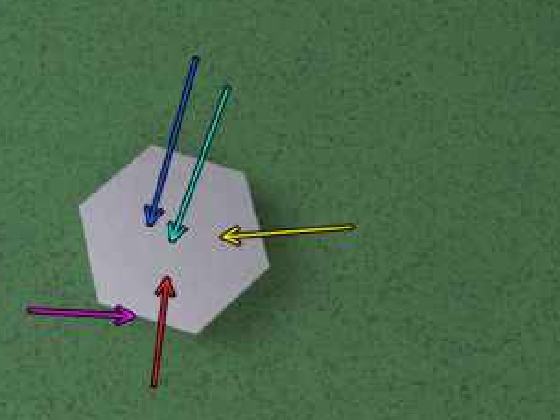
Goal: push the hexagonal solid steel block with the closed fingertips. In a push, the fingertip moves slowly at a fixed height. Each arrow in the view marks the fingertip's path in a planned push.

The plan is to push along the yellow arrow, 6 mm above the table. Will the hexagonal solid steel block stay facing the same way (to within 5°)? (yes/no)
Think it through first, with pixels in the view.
The push goes from (351, 227) to (223, 236).
In the view, it goes mostly left.
The center of mass is at (171, 241).
The push's line passes through the center of mass.
Pushing left, through the center of mass, slides it with almost no turn.
Answer: yes
